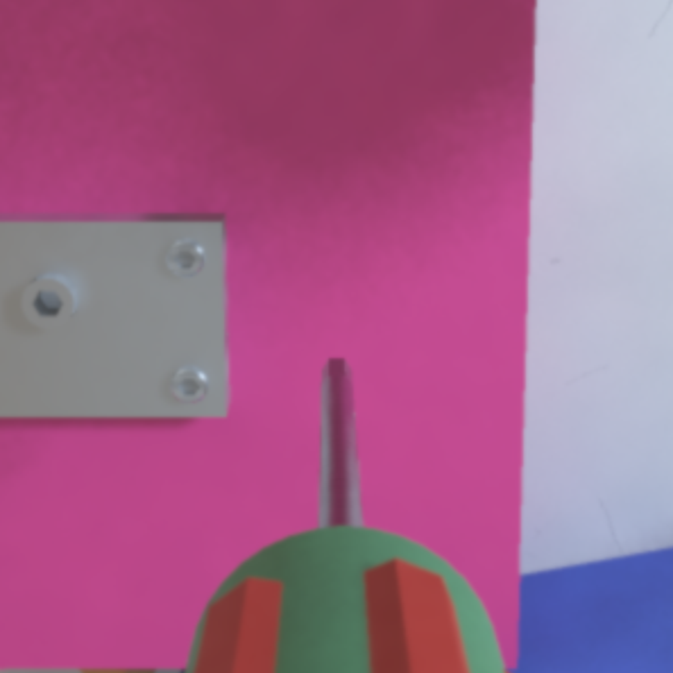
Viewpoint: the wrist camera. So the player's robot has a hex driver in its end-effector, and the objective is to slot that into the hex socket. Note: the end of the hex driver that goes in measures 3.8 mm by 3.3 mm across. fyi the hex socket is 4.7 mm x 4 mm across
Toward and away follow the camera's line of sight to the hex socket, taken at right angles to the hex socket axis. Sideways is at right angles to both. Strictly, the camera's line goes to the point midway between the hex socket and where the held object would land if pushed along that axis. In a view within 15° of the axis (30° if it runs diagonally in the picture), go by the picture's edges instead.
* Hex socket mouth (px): (47,303)
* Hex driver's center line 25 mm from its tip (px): (338,425)
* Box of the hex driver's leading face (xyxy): [322, 357, 350, 382]
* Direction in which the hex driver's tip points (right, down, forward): [-0.01, -0.12, 0.99]
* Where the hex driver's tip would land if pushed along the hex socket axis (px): (337,298)

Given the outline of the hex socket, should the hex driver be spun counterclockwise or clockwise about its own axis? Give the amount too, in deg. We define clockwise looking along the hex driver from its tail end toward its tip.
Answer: 0°

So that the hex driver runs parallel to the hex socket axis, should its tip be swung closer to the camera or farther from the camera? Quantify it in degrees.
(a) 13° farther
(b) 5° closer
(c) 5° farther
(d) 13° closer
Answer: b

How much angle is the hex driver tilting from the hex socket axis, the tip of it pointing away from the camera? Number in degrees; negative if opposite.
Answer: 5

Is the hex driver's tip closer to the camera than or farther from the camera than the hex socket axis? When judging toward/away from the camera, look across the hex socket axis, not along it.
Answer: Closer
